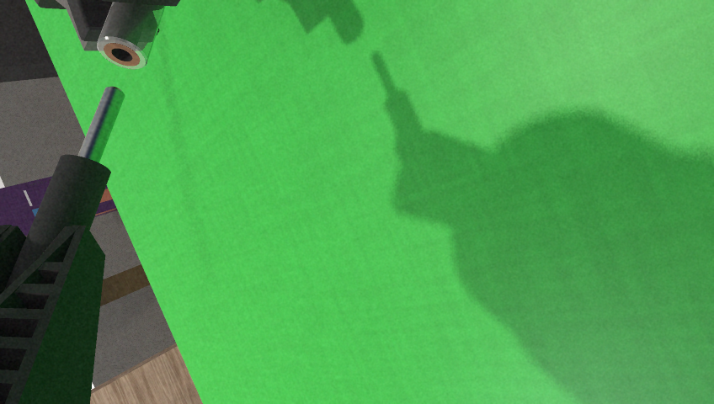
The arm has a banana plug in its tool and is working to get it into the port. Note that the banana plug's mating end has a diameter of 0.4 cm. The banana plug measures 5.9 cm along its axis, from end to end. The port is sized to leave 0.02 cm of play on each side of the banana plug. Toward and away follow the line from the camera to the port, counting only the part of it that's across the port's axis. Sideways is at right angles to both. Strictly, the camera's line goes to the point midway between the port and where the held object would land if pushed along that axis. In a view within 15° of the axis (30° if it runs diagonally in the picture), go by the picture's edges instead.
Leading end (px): (116, 90)
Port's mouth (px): (122, 54)
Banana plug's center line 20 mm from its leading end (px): (82, 174)
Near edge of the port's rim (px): (123, 49)
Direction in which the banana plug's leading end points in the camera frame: [0.15, -0.92, 0.35]
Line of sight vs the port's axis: 56°
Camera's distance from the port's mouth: 12.3 cm

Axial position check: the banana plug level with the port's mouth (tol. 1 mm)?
No
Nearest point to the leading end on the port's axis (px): (107, 94)
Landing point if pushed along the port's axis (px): (130, 49)

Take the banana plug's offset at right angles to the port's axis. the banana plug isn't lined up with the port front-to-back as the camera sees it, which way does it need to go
back, away from the camera

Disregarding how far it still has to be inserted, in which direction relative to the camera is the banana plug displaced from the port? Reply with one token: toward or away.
toward

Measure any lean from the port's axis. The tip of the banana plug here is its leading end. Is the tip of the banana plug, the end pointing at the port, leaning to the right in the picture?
Yes

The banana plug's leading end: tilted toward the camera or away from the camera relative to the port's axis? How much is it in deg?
4° toward

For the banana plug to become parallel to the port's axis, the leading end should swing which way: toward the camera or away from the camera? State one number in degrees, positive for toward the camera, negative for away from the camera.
-4

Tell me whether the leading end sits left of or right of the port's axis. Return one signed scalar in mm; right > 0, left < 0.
1.1

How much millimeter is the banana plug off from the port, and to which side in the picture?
1.1 mm to the right
